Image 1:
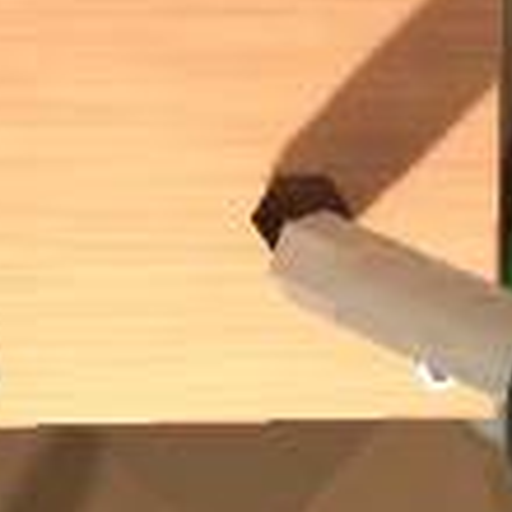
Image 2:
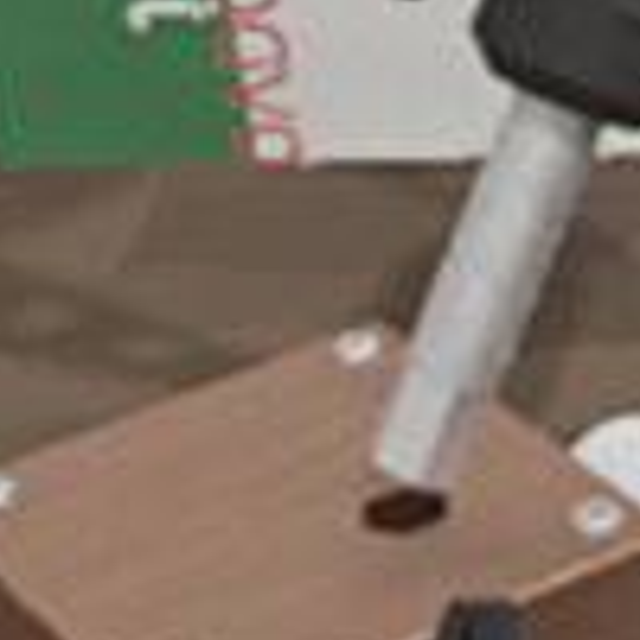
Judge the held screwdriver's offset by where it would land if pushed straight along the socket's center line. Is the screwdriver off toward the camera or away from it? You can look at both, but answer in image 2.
toward

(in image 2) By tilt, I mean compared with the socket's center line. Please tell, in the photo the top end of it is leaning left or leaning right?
right

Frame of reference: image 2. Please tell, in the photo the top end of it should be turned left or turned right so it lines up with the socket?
left

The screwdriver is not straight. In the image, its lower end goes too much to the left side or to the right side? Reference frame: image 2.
left

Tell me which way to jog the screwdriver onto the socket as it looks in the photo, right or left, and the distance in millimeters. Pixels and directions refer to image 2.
Left, 0.9 millimeters

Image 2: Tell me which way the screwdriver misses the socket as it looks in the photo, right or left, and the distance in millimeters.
Right, 0.9 millimeters

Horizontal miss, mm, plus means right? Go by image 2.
0.9 mm

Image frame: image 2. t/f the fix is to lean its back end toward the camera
true
